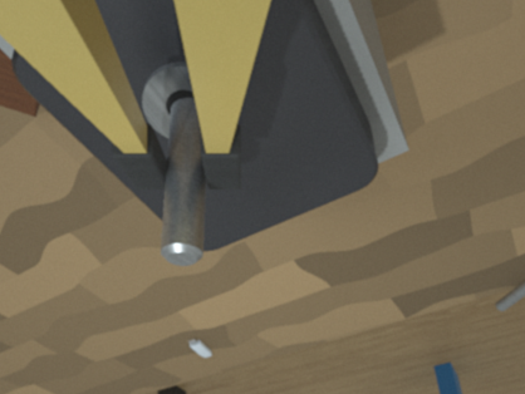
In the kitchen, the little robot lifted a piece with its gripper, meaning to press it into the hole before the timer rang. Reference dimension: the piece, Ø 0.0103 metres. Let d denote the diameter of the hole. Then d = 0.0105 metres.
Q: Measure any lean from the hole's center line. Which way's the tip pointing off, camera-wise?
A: Toward the camera.
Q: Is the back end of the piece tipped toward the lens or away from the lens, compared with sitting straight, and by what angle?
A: Away from the lens, 14°
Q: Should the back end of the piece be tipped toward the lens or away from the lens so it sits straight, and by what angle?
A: Toward the lens, 14°
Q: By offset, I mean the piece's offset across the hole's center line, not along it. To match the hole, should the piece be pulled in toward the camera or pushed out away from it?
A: Pushed out
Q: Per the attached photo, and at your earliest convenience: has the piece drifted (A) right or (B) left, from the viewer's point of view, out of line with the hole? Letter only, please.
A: A
